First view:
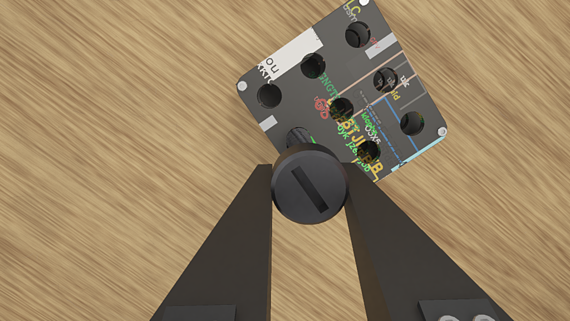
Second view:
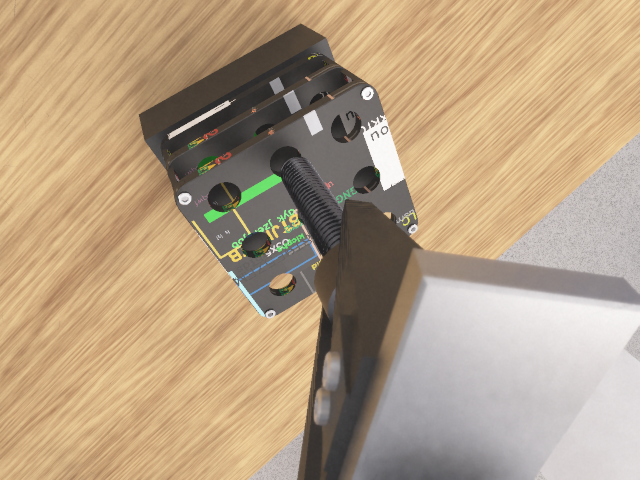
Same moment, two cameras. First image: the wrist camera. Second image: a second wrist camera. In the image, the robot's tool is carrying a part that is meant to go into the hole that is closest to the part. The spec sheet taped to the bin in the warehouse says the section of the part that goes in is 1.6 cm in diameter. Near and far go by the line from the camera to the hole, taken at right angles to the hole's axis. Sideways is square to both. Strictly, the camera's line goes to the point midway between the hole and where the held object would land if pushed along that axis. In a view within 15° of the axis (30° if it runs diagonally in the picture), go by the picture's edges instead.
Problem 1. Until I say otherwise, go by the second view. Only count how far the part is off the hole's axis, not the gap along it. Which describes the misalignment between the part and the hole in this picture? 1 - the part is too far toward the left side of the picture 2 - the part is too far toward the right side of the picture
2
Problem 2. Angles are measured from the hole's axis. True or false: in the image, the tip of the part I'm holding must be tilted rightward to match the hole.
False
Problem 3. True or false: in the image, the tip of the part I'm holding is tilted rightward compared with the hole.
True
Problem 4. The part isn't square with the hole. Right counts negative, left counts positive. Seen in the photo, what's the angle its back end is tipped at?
3°
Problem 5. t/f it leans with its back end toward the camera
true
